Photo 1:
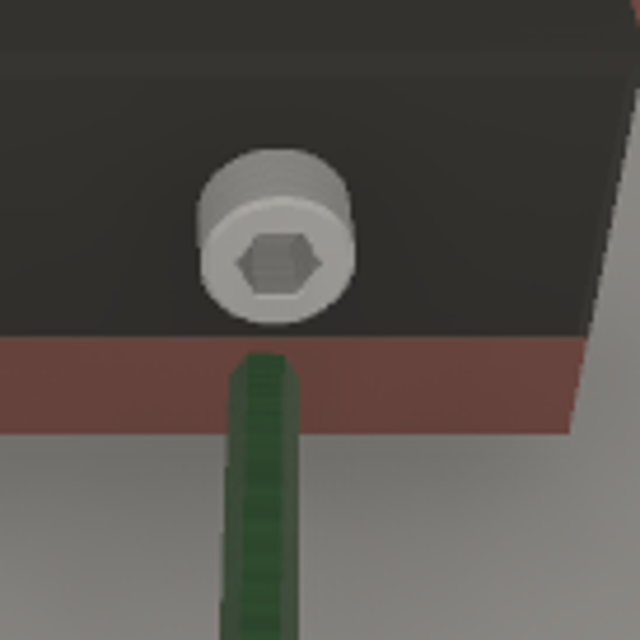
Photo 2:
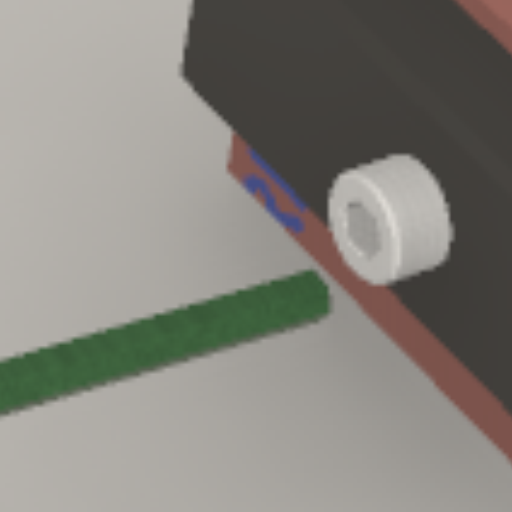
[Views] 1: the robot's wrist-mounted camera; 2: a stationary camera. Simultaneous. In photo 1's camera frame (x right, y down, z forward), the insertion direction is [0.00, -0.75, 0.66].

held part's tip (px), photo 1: (264, 375)
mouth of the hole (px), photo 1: (278, 265)
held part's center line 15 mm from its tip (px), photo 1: (261, 530)
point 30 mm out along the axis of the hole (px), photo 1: (309, 592)
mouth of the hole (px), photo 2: (361, 229)
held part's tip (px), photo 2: (319, 294)
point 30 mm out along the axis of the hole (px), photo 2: (62, 337)
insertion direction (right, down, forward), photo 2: [0.84, -0.26, 0.47]
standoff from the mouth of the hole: 0.003 m
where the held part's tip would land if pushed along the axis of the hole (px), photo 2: (345, 284)
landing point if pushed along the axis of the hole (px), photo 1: (261, 349)
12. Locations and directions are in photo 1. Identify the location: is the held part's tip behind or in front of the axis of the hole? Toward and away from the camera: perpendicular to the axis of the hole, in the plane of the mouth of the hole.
behind
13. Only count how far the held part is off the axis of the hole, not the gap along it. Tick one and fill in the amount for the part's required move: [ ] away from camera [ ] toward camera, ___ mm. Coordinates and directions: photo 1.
Toward camera, 6 mm
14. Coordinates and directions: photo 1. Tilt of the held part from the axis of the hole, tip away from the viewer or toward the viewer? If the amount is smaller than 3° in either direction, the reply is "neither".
neither
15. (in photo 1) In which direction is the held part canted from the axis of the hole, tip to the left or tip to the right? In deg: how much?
4° right
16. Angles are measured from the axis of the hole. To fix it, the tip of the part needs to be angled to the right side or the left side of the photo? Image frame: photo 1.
It needs to be angled to the left side.
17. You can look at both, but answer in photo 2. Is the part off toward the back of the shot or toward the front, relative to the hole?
Toward the back
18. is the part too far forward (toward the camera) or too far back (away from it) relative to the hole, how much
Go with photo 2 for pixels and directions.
too far back, 5 mm
